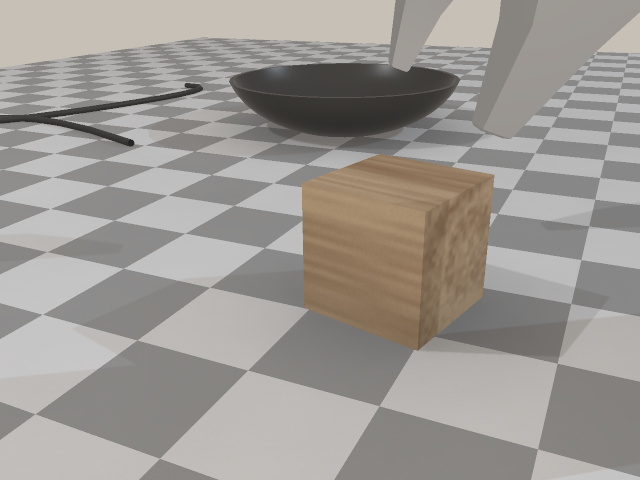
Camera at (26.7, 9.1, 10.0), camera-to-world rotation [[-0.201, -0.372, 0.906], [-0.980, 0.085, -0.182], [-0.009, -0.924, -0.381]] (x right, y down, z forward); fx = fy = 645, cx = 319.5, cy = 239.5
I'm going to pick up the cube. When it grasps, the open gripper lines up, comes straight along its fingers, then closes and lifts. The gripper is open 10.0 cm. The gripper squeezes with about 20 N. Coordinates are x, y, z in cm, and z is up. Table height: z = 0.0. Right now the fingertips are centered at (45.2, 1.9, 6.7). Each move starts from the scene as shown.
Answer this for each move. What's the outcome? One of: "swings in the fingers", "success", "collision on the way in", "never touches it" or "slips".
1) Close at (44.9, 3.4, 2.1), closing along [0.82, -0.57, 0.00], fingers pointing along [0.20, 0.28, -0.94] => success
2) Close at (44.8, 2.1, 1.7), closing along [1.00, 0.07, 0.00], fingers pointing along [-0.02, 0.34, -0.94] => slips
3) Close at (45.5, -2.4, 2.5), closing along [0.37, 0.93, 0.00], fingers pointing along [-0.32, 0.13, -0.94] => collision on the way in
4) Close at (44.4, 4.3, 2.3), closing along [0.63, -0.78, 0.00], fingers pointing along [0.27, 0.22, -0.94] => success
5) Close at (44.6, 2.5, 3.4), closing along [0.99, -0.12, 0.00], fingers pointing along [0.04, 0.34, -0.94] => slips
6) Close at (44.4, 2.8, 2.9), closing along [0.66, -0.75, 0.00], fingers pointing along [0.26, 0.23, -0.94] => success
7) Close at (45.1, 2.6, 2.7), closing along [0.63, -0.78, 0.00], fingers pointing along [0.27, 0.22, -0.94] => success
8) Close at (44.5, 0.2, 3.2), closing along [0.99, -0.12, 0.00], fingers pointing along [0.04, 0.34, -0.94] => slips
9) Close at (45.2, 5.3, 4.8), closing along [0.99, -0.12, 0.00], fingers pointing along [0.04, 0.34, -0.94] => never touches it
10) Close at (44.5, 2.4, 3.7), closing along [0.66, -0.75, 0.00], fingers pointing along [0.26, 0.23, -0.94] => success
